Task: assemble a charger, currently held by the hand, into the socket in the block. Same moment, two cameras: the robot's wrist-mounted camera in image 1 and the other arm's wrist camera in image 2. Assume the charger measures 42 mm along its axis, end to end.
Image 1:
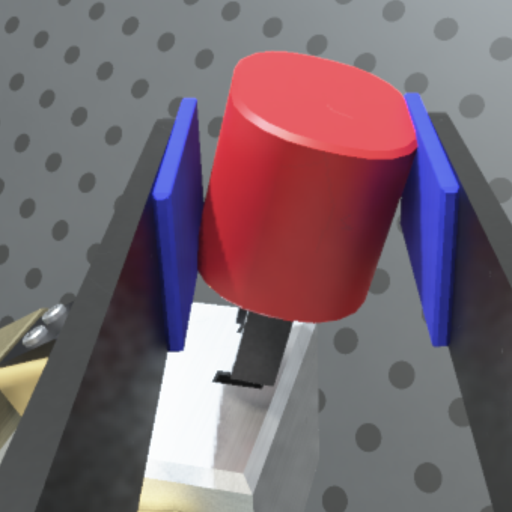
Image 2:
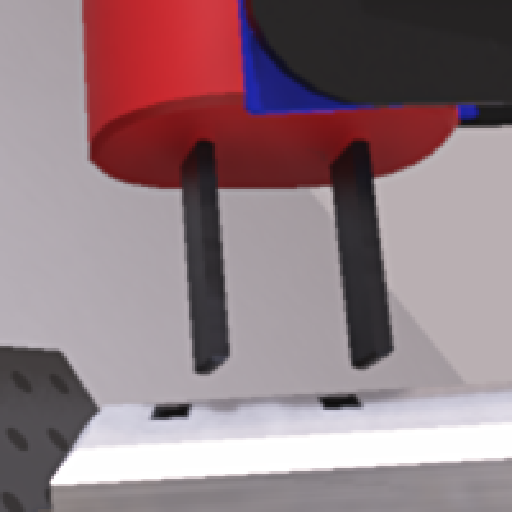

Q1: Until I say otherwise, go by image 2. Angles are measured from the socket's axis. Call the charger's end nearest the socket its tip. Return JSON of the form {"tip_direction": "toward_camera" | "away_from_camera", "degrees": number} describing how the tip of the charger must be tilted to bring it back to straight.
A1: {"tip_direction": "away_from_camera", "degrees": 15}
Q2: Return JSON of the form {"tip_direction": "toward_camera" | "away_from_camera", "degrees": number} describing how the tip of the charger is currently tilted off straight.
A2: {"tip_direction": "toward_camera", "degrees": 15}
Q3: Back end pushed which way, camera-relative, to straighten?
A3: Toward the camera.
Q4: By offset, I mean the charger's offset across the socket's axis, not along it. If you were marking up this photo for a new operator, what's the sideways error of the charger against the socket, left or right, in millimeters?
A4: Right, 3.0 mm
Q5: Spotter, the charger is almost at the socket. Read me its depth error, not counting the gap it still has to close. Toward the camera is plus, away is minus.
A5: -1.4 mm
